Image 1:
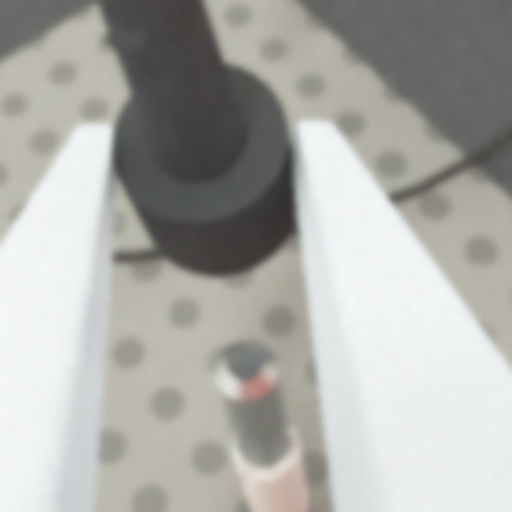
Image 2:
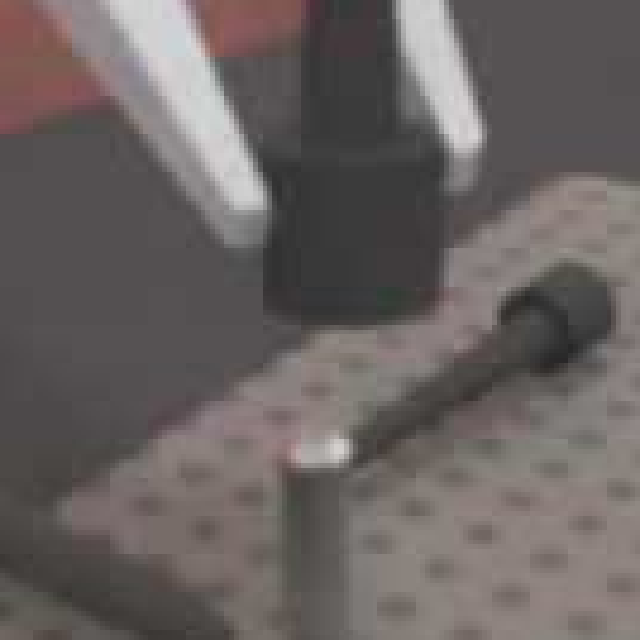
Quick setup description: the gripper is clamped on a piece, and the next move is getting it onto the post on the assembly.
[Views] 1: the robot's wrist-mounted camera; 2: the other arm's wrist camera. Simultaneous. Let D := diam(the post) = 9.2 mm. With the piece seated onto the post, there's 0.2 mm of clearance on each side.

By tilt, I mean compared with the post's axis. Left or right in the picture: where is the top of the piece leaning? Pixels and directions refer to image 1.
Left
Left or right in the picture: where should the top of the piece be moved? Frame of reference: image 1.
Right
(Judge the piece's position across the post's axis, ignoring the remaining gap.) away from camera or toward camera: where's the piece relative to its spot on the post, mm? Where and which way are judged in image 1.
away from camera, 12.1 mm
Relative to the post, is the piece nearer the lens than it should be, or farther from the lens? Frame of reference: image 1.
Farther
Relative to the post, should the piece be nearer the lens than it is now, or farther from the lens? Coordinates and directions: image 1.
Nearer
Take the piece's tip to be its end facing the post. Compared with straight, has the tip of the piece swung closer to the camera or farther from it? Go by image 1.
farther
